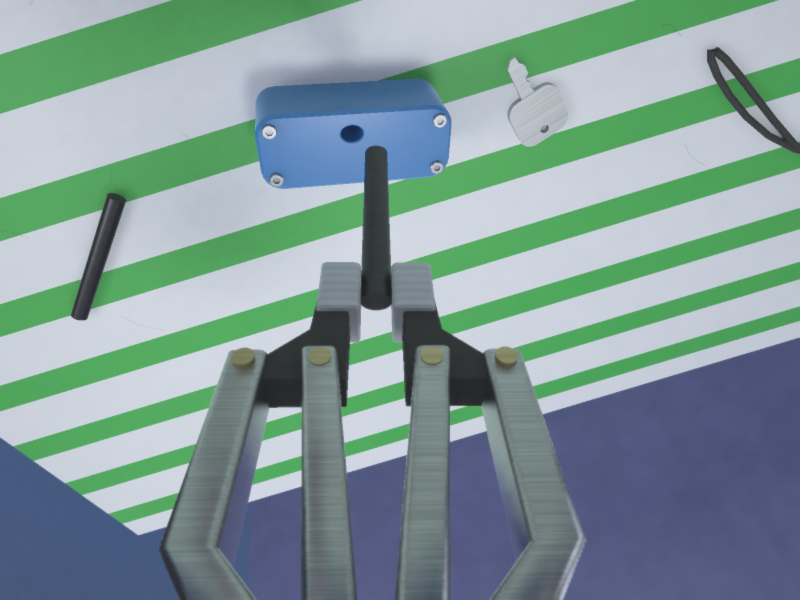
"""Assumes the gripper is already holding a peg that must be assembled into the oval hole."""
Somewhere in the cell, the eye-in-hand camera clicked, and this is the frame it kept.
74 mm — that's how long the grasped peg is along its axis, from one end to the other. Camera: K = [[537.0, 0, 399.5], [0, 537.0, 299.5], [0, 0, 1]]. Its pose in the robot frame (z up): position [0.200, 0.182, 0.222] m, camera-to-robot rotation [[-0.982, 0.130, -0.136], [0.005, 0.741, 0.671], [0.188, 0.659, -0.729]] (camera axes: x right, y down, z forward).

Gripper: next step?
Tilt the peg's tail end 9 deg to the right, pivoting on its tip. Shift the peg 6.2 mm to the left and 3.5 mm further from the camera. Then push it straight in.
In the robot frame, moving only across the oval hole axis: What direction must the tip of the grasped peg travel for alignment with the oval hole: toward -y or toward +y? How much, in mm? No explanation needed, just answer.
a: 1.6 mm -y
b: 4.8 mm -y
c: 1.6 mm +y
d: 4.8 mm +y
d
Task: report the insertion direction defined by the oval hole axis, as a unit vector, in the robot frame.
[0.00, 0.00, -1.00]
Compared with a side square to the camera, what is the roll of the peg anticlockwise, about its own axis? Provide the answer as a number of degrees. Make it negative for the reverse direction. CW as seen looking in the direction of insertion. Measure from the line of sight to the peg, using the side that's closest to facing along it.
0
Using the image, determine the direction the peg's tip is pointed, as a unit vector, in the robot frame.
[-0.16, -0.01, -0.99]
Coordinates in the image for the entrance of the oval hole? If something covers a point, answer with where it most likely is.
[352, 134]
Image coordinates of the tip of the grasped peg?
[376, 153]
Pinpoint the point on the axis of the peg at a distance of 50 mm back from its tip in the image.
[376, 240]
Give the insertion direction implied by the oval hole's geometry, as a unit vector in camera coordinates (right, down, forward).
[-0.19, -0.66, 0.73]
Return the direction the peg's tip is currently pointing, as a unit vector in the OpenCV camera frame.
[-0.03, -0.67, 0.74]
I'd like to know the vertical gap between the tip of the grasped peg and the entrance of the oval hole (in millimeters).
26.4 mm
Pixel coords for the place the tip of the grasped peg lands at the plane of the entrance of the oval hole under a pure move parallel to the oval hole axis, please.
[365, 120]
